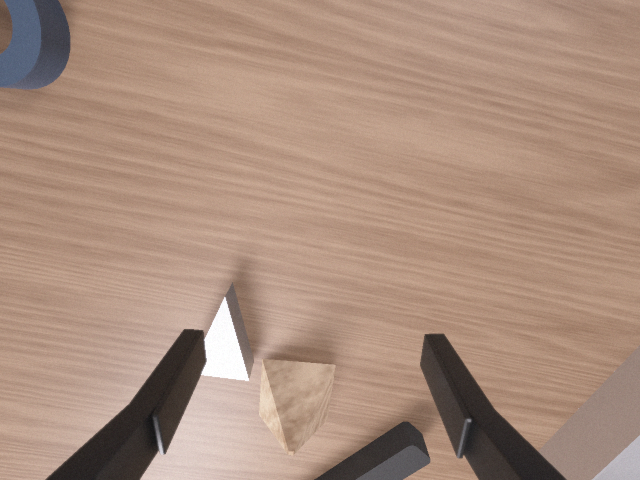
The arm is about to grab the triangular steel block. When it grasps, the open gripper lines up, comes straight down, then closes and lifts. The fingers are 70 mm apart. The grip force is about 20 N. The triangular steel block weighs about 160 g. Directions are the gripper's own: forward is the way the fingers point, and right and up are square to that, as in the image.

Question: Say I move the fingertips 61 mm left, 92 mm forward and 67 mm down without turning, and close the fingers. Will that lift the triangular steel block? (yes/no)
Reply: yes

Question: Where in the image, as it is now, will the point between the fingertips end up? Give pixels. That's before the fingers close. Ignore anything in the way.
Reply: (218, 339)

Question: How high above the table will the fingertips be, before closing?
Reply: 9 mm

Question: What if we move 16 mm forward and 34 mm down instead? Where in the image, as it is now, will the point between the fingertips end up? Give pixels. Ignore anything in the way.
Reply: (312, 392)

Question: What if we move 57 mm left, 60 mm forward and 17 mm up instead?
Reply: (195, 233)

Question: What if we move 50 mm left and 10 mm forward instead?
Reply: (171, 327)

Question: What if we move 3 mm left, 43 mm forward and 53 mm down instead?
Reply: (308, 379)

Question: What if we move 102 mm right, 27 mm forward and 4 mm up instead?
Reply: (572, 299)

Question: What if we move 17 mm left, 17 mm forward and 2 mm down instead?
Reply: (269, 320)

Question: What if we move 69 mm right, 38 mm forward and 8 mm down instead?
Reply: (472, 310)

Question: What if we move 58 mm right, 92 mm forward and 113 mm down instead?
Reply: (396, 397)
